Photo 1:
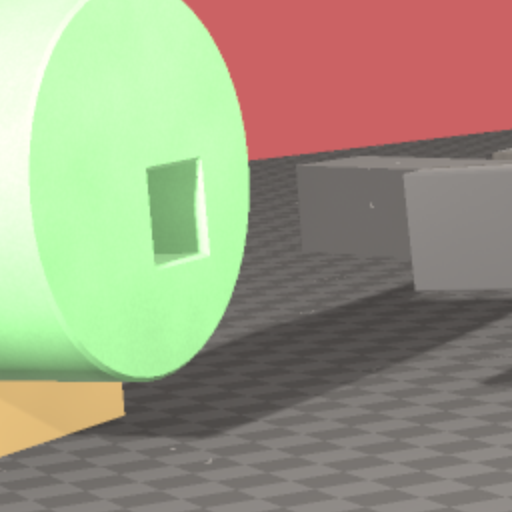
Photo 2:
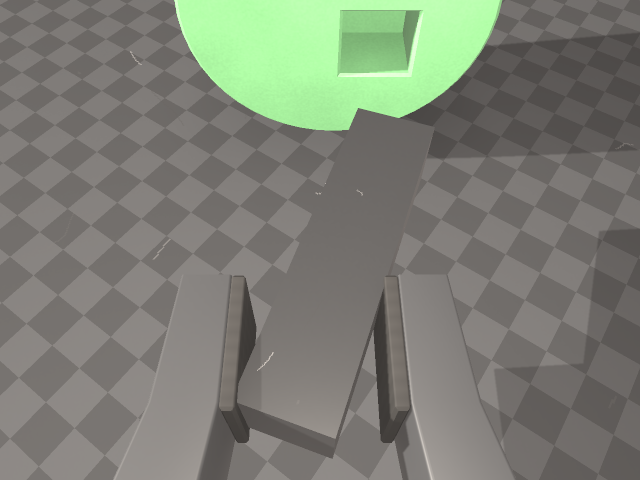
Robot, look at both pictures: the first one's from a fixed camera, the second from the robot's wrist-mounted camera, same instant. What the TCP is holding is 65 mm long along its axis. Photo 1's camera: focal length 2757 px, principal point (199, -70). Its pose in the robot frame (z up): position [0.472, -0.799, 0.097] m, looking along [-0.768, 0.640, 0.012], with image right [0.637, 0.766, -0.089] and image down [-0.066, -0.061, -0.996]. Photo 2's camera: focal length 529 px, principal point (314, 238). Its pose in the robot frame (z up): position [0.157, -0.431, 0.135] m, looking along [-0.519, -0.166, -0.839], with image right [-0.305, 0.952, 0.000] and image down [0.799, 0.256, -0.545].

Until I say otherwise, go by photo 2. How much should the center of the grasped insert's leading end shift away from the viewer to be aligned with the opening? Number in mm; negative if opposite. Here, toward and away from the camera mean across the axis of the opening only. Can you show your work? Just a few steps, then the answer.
Photo 2: tip at (391, 144), opening at (377, 45)
Photo 1: tip at (331, 203), opening at (178, 212)
Let g be the gap along the axis, d the offset away from photo 2's camera, and s the offset to the right in photo 2
s ≈ 0.7 mm
In photo 2 it looks 20.9 mm out along the axis: 0.61 g + 0.79 d = 20.9
In photo 1 it looks -0.9 mm across the axis (down is positive): 0.96 d - 0.29 s = -0.9
Solving: g = 35.2 mm, d = -0.7 mm
Final answer: 0.7
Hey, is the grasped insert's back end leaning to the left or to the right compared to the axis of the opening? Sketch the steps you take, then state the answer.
Tip at (391, 144)
50 mm back along its center line: (316, 347)
If it were straight, that would be at (414, 362)
The difference has a component of 96.2 px to the left
At about 5.8 px/mm, that's 96.2 / 5.8 = 16.6 mm
Its back end leans asin(16.6 / 50) = 19° that way, so its tip points to the right
Final answer: left
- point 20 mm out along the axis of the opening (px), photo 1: (263, 209)
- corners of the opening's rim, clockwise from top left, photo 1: (148, 171), (199, 160), (207, 252), (157, 265)
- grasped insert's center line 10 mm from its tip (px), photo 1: (365, 204)
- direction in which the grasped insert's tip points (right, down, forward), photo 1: [-0.61, 0.05, 0.79]
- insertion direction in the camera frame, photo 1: [-0.84, 0.08, 0.54]
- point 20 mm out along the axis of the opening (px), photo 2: (383, 99)
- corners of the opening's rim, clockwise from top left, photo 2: (343, 13), (420, 13), (408, 74), (340, 74)
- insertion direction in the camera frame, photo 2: [0.00, -0.84, 0.54]
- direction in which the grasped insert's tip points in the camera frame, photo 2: [0.33, -0.80, 0.50]
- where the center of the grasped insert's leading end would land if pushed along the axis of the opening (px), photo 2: (380, 42)
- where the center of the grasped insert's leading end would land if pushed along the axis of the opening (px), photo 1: (179, 208)
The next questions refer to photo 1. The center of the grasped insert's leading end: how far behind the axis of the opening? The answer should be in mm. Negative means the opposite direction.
0.5
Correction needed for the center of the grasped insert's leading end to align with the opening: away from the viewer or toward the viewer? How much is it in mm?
0.5 mm toward
